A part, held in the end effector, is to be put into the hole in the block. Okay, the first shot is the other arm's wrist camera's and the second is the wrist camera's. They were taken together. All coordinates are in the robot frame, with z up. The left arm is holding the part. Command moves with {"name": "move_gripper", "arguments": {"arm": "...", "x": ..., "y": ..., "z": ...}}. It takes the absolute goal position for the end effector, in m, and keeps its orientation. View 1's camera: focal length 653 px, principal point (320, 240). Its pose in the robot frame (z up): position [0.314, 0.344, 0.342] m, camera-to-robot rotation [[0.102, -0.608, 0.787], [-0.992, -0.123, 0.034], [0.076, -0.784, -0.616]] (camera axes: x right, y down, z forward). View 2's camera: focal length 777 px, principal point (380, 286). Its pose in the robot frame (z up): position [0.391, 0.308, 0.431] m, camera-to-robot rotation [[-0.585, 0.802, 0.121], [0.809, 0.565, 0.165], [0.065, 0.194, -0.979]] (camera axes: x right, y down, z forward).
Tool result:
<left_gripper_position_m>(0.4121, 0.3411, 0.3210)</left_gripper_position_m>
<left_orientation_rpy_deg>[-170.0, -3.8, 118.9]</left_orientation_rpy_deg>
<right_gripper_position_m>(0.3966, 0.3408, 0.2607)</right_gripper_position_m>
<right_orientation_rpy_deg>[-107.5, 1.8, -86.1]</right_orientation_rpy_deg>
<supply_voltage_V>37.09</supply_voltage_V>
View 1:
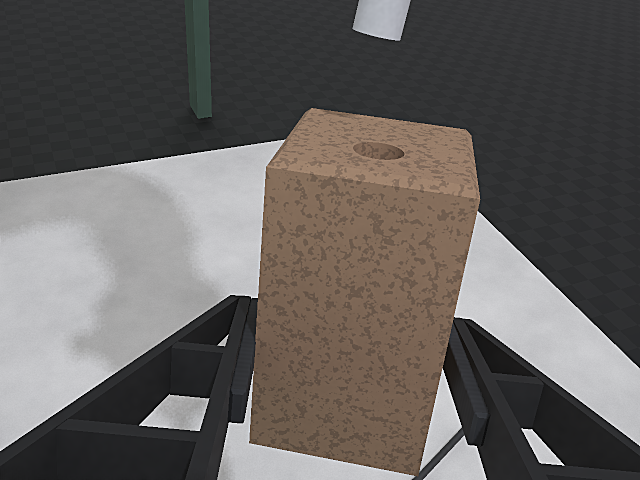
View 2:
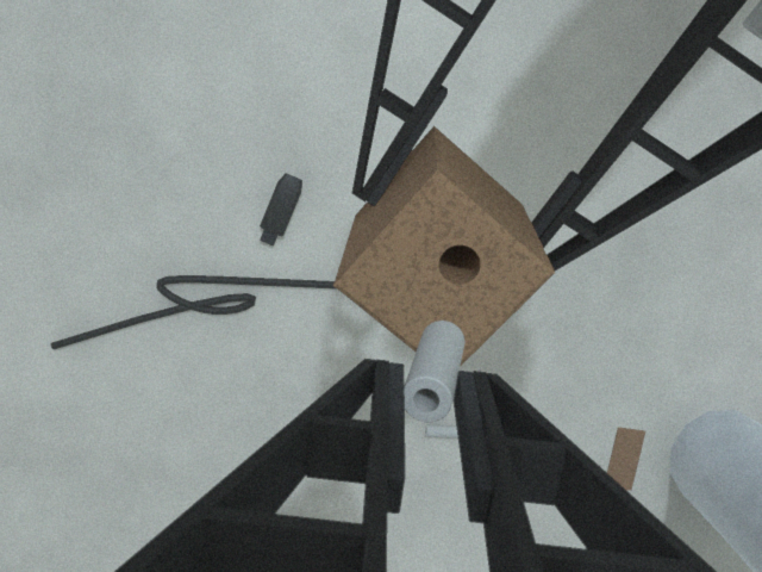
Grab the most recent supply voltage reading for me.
37.09 V

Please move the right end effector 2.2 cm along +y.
{"name": "move_gripper", "arguments": {"arm": "right", "x": 0.3966, "y": 0.3628, "z": 0.2607}}
